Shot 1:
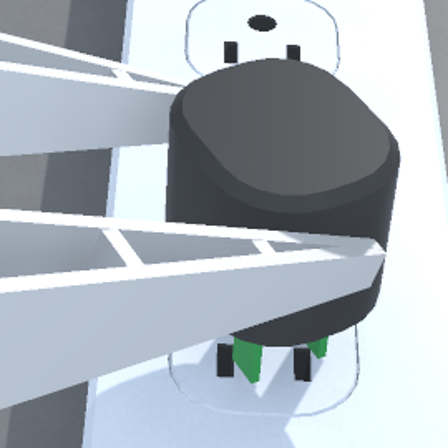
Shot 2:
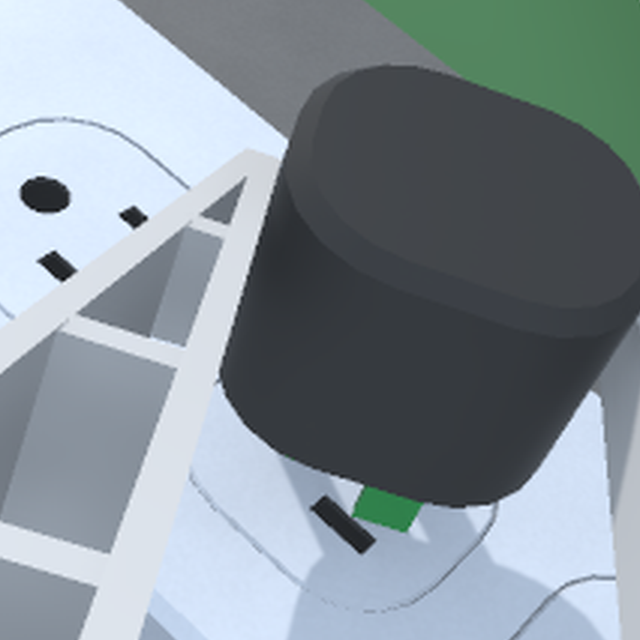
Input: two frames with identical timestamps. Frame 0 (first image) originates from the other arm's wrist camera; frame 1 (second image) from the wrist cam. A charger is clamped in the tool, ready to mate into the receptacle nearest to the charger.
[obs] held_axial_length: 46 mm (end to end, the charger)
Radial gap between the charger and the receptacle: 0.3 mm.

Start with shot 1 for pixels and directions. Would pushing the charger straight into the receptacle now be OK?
No. Twist the charger 30° clockwise, as seen from its rear end. Then guide it straight in.
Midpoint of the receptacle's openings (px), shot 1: (263, 340)
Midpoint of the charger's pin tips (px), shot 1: (263, 339)
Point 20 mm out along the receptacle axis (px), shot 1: (272, 251)
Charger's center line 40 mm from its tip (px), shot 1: (281, 153)
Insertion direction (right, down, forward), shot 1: [-0.06, 0.77, 0.64]
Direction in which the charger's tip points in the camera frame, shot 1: [-0.06, 0.77, 0.64]
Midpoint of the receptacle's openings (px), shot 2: (345, 461)
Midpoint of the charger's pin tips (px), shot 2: (344, 461)
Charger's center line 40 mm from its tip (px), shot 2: (464, 221)
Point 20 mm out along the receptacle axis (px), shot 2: (399, 352)
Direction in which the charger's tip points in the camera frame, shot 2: [-0.33, 0.68, 0.65]
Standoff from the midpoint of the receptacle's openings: 0 mm
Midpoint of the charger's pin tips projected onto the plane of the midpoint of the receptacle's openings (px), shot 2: (344, 461)
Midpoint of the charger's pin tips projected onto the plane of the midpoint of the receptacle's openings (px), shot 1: (263, 339)
